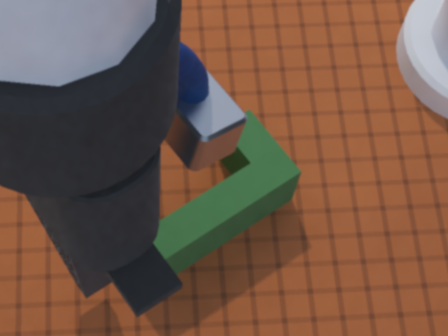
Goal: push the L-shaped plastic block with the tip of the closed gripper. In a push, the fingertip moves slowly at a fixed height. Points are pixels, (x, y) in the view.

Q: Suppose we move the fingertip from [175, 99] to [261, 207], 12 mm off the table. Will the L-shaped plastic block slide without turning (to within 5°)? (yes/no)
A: no

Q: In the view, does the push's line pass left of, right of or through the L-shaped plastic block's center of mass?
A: Right of it

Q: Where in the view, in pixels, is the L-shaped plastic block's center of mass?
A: [223, 202]

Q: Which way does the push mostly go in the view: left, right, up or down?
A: down
